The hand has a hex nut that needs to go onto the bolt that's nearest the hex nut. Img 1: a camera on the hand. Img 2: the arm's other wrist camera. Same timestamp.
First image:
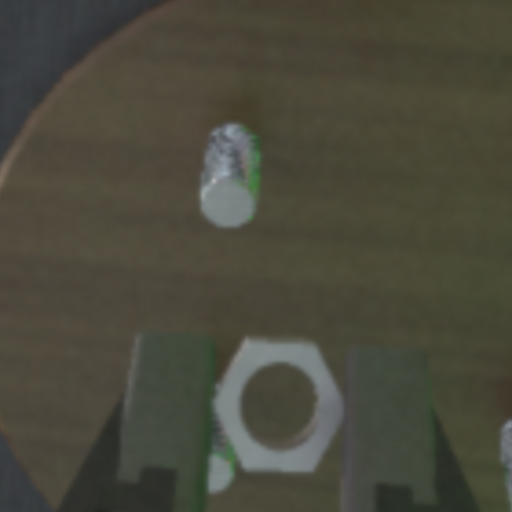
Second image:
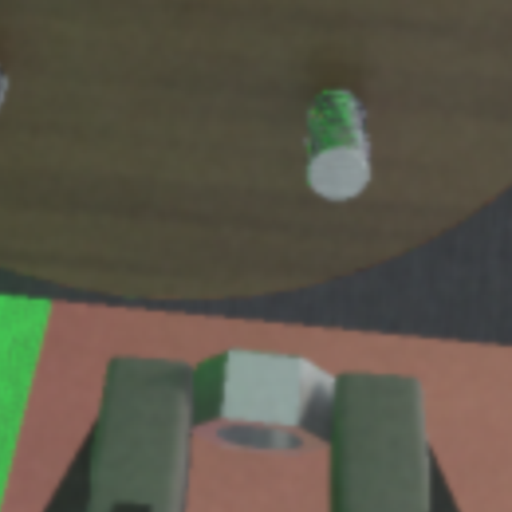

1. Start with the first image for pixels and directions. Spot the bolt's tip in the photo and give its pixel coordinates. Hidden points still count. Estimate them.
[228, 204]

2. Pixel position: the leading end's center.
[277, 397]

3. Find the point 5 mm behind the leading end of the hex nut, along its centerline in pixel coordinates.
[280, 406]

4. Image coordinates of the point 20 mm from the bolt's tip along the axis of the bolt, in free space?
[213, 338]

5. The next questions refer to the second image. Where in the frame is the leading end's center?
[265, 368]

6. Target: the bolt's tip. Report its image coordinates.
[337, 174]

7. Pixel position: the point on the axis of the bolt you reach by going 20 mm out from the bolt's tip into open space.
[341, 315]

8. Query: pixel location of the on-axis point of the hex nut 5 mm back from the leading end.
[259, 436]

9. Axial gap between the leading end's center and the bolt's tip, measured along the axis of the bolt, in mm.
26.8 mm

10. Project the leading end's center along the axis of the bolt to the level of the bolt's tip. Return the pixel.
[273, 171]

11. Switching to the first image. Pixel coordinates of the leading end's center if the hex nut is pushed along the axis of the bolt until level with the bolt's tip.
[286, 207]

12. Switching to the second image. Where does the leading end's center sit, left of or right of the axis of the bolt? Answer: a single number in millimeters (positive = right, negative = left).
-6.0

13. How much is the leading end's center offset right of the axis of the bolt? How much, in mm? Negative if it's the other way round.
-6.0

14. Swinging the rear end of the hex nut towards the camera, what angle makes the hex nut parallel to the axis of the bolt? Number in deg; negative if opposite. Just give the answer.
35
